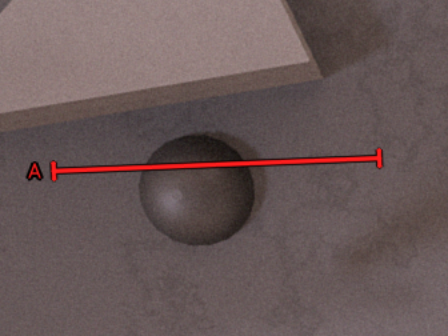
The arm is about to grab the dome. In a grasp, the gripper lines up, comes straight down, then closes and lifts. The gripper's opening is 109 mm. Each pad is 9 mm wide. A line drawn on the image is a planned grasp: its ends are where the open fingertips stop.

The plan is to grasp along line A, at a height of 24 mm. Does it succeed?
No.
